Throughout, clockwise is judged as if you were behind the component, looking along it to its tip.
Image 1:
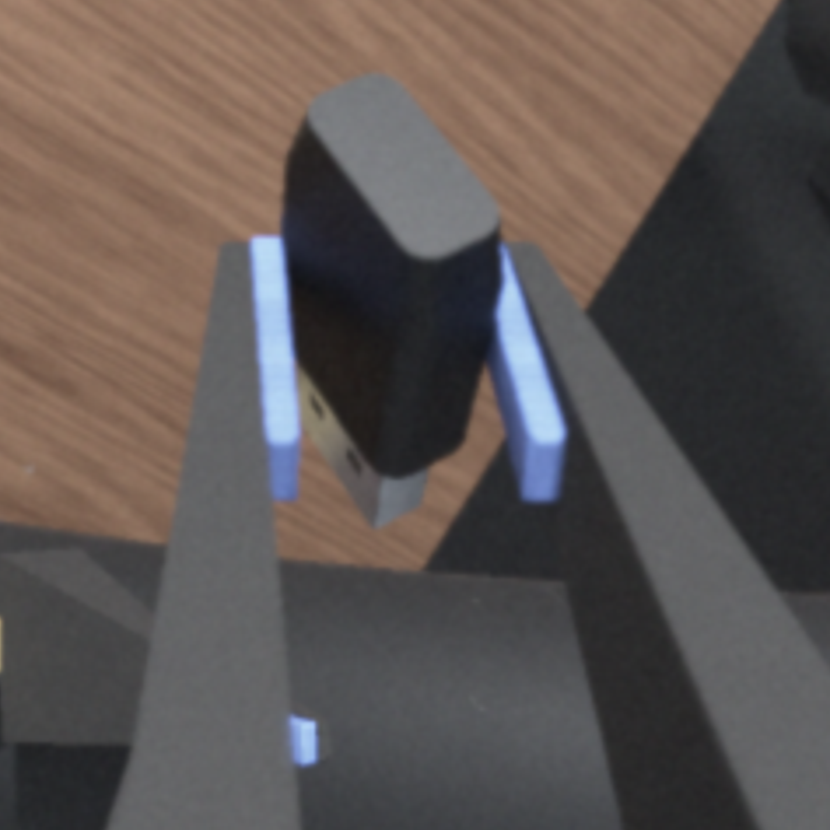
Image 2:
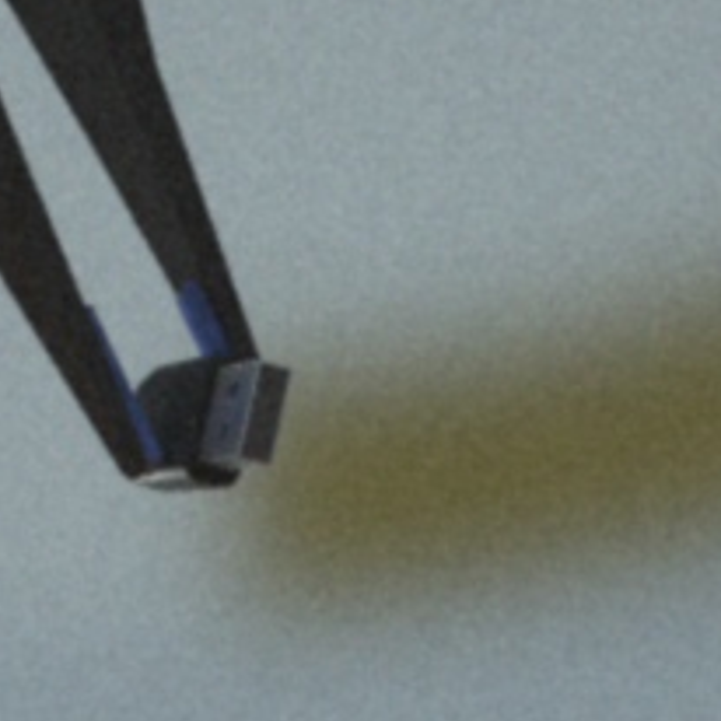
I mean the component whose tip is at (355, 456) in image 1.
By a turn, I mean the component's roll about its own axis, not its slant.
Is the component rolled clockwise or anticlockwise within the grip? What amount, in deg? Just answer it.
29.3° anticlockwise
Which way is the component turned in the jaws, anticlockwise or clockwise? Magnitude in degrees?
29.3° anticlockwise
